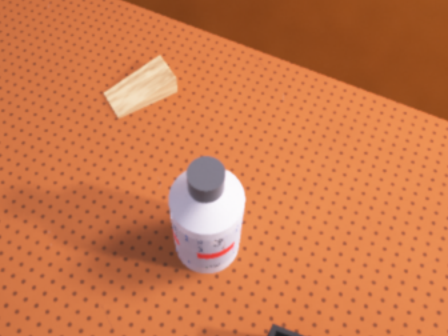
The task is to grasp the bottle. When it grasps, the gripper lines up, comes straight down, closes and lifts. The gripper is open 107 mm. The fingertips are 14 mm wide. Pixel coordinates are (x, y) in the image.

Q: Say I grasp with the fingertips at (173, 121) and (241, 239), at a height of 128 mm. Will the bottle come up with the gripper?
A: Yes
